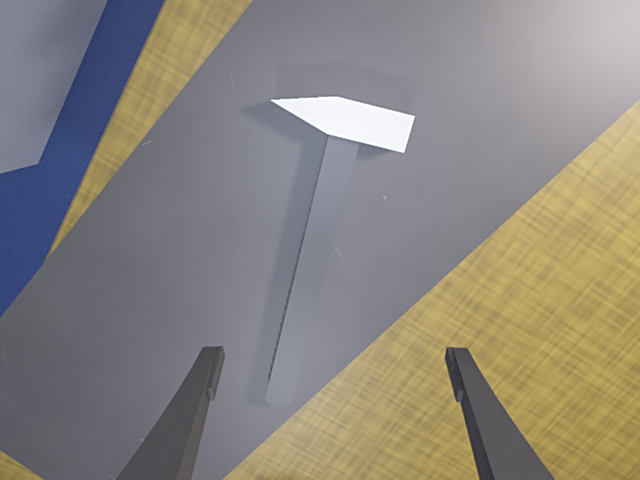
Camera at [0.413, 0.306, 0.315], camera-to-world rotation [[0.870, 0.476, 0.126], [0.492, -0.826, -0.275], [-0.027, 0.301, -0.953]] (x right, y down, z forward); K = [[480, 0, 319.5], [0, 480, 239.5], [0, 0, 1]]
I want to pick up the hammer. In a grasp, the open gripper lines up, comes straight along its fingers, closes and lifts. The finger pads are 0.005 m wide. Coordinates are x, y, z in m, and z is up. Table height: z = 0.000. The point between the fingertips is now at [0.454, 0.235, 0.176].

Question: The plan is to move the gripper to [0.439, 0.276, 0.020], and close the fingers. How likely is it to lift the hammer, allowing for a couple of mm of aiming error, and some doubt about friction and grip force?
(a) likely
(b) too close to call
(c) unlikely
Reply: c
